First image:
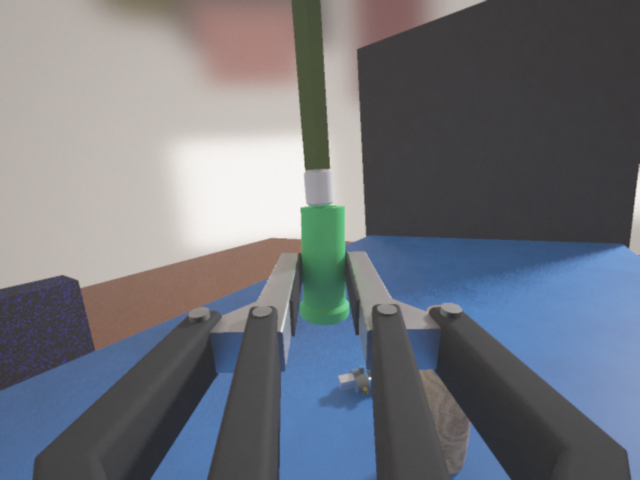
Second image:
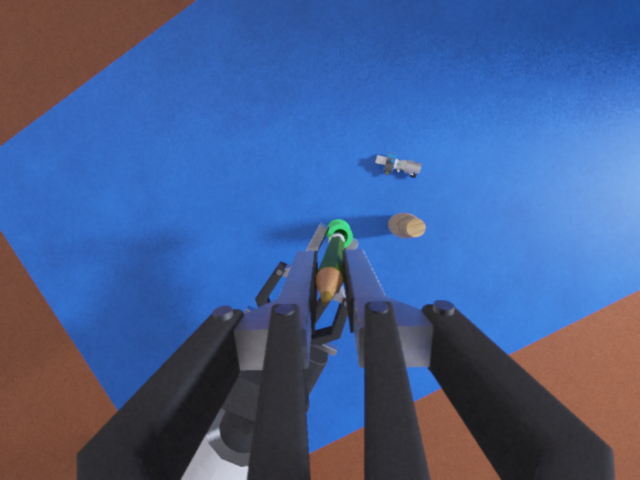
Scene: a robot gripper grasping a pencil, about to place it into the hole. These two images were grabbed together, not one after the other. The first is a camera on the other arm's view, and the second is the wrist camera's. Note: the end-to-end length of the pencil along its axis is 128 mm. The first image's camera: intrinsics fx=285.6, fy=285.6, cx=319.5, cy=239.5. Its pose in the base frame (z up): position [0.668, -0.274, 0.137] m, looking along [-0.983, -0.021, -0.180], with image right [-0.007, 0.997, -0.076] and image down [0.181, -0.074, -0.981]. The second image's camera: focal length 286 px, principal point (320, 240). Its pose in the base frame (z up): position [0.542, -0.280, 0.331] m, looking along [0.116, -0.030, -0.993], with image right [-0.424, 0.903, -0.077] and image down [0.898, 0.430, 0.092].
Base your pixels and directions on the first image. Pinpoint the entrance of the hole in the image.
(322, 206)
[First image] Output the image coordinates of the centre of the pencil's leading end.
(319, 204)
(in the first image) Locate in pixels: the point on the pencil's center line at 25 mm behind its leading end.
(315, 134)
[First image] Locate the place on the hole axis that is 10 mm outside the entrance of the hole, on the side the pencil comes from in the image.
(321, 180)
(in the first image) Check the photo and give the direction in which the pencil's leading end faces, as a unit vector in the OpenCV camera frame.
[0.07, 0.97, 0.21]
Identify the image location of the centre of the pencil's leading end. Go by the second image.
(336, 240)
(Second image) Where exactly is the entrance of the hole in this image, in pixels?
(340, 236)
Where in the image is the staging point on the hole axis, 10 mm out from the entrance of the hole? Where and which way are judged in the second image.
(340, 238)
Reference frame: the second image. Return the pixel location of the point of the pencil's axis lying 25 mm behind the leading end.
(335, 245)
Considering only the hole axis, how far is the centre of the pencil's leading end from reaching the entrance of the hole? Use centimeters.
0.09 cm
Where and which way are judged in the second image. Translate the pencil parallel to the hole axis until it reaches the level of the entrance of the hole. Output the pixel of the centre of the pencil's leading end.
(336, 240)
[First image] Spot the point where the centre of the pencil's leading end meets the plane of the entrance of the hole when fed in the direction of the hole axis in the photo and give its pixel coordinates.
(320, 207)
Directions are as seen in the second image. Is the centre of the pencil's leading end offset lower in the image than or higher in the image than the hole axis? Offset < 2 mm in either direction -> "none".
lower
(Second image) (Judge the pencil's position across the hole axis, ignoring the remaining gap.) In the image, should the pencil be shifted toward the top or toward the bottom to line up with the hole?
Toward the top
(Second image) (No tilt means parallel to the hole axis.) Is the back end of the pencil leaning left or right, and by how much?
Left, 3°
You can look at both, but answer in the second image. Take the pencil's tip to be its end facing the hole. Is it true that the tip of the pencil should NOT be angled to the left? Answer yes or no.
no
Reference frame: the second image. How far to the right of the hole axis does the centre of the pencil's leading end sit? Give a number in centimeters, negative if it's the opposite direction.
-0.23
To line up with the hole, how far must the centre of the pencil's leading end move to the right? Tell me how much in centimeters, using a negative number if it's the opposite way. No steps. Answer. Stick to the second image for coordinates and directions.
0.23
